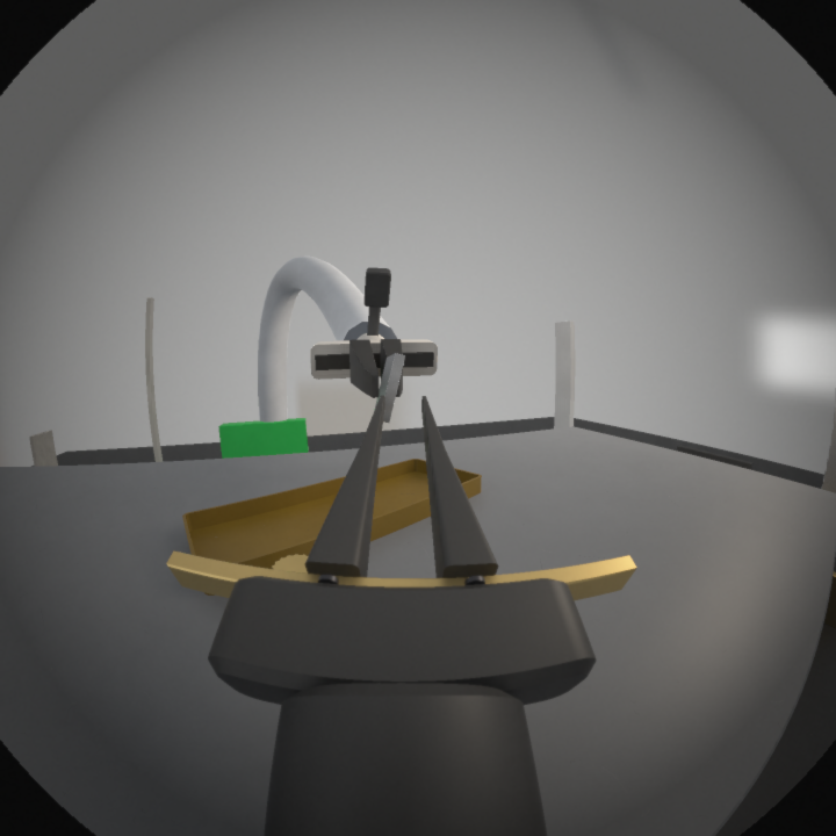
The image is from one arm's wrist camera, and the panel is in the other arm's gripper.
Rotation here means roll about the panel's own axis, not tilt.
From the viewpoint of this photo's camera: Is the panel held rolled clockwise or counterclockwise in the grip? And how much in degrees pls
Clockwise, 15.0°

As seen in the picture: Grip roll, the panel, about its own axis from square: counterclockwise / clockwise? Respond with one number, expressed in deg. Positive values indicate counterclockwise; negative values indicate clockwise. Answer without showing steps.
-15.0
